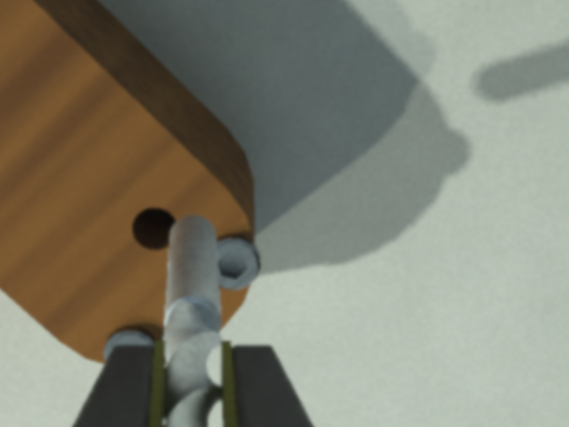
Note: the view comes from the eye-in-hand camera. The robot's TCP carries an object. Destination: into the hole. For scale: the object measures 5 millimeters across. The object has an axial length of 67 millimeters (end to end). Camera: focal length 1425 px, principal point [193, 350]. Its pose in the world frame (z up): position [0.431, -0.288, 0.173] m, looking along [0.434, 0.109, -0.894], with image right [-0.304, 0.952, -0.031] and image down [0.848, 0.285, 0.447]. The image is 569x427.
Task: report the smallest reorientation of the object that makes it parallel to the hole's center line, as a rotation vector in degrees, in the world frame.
[-1, 7, 0]
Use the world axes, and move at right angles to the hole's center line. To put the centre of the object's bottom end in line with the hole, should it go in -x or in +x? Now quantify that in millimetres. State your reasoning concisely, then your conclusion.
Move right ≈ -4.3 mm, along [-0.19, 0.98, 0.00]
Move away from the camera ≈ 3.5 mm, along [0.98, 0.19, 0.00]
x: -4.3 × -0.19 + 3.5 × 0.98 = 4.2 mm
So: 4.2 mm +x
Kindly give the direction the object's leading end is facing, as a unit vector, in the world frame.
[0.13, 0.01, -0.99]
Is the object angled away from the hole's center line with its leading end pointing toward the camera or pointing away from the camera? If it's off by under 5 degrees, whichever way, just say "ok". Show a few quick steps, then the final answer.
If it were straight, the object would be seen about 22° from end-on
It's seen about 15° from end-on
Its back end leans 22 - 15 = 7° toward the camera, so its leading end points away from the camera
So: Away
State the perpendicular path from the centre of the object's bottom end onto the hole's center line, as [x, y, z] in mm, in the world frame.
[4.2, -3.5, 0.0]
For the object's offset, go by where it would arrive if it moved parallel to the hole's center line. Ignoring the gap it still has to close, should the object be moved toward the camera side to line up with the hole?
No
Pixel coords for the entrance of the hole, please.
[154, 228]
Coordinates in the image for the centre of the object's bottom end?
[193, 236]
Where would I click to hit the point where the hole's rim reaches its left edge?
[132, 226]
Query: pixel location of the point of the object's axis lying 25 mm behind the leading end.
[193, 306]
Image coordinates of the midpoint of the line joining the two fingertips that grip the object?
[193, 365]
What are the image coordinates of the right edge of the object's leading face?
[211, 238]
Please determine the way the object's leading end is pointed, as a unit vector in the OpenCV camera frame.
[0.00, -0.33, 0.94]
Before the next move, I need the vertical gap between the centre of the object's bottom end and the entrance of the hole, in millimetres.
9.4
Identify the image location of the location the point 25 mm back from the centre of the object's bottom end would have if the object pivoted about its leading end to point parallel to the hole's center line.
[184, 338]
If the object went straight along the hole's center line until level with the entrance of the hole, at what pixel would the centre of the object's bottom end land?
[195, 205]
